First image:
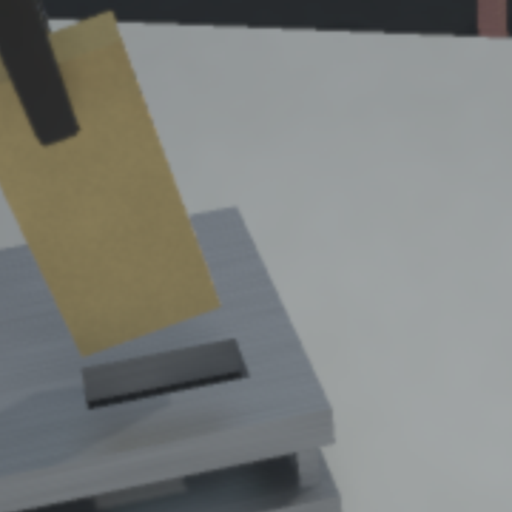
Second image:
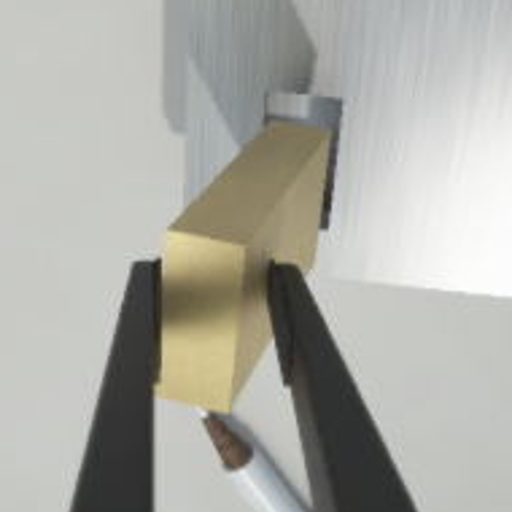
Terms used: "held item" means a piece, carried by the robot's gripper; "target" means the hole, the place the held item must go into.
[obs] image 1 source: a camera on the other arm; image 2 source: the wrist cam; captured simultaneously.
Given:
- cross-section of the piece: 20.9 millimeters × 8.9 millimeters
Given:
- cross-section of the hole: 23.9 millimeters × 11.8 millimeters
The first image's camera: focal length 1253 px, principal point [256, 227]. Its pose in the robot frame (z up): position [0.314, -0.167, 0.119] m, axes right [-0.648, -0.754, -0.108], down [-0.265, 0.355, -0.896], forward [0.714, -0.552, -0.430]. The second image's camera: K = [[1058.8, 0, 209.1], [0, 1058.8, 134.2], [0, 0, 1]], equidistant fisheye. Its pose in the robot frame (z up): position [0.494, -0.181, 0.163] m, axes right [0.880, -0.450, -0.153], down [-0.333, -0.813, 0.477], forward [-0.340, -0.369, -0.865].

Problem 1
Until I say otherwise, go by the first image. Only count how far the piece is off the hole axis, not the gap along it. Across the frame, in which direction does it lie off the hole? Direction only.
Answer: left
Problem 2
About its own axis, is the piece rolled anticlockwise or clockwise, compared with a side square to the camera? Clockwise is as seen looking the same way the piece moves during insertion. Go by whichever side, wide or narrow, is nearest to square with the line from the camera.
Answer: Clockwise
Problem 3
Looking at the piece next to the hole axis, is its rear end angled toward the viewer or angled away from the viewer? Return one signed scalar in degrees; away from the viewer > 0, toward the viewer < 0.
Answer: -10
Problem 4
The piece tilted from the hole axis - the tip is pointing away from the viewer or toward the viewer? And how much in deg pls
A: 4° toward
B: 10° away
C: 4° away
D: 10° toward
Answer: B
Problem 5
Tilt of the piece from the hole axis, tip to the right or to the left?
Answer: Right
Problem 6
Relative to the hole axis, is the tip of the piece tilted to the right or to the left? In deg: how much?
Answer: 11° right
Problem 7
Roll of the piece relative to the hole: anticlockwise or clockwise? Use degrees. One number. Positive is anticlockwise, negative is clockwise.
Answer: 0
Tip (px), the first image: [147, 313]
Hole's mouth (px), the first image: [163, 372]
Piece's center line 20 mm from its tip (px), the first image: [101, 206]
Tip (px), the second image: [293, 192]
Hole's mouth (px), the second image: [298, 163]
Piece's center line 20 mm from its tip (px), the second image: [257, 243]
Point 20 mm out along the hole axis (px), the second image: [286, 235]
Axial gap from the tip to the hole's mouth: 10.3 mm
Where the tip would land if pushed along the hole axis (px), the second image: [299, 157]
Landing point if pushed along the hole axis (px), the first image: [157, 373]
